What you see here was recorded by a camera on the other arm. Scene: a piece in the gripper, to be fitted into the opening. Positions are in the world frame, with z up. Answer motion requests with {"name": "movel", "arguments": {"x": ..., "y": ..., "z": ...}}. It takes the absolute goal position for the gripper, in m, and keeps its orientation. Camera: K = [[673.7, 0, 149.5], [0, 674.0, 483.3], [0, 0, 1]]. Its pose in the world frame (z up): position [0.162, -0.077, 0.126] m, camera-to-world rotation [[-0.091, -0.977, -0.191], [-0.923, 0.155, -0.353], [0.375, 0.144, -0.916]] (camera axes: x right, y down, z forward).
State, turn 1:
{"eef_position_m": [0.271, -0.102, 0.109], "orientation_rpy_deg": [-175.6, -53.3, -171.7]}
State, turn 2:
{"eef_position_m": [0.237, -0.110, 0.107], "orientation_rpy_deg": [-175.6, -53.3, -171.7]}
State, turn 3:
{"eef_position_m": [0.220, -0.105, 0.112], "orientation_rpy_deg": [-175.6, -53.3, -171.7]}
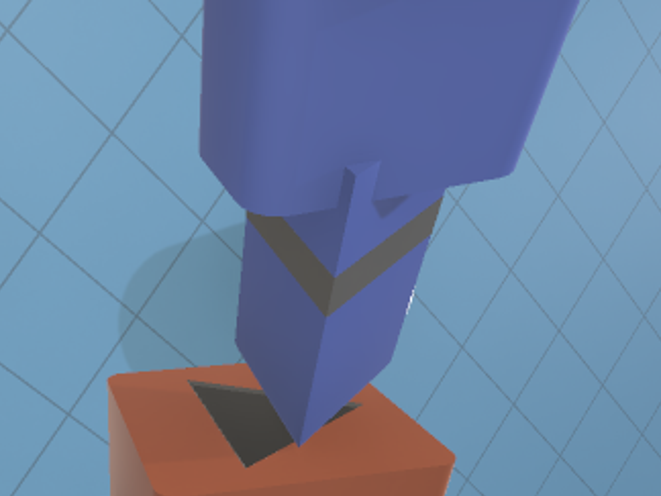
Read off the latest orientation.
[-175.6, -53.3, -171.7]
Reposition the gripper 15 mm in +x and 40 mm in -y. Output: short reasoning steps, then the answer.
Now at [0.220, -0.105, 0.112]
Move by [0.015, -0.040, 0.000]
x: 0.220 + 0.015 = 0.235
y: -0.105 - 0.040 = -0.145
z: 0.112 + 0.000 = 0.112
So: {"name": "movel", "arguments": {"x": 0.235, "y": -0.145, "z": 0.112}}
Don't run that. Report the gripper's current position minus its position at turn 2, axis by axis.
[-0.017, 0.005, 0.005]
